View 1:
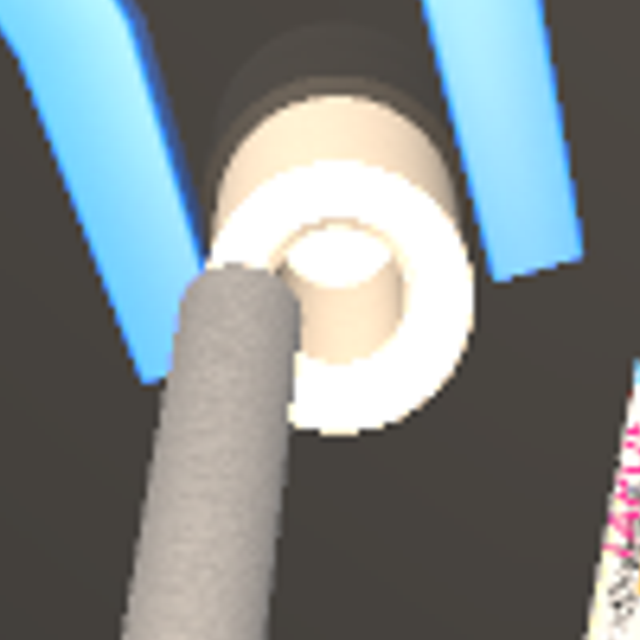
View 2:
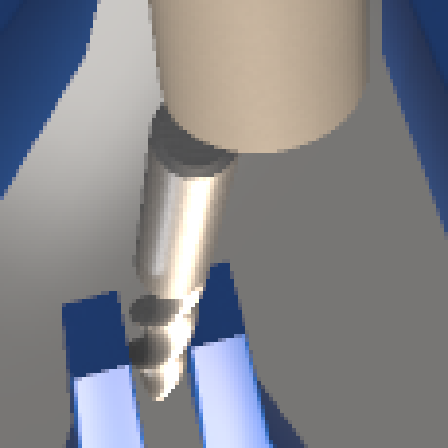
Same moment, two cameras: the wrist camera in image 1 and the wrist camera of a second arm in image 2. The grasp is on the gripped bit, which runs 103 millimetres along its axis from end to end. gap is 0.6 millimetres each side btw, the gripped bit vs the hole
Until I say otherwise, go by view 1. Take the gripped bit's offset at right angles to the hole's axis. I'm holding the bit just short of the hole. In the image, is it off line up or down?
up

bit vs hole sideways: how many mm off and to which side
7.4 mm, left

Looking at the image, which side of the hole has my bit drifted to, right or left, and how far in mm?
Left, 7.4 mm

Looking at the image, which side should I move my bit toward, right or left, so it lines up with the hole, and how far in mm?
Right, 7.4 mm

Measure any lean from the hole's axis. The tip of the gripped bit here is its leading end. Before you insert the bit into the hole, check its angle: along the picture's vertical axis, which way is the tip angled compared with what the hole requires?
Up

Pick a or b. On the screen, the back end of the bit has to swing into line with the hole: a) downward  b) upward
b

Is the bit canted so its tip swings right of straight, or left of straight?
Right

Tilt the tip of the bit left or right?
Left
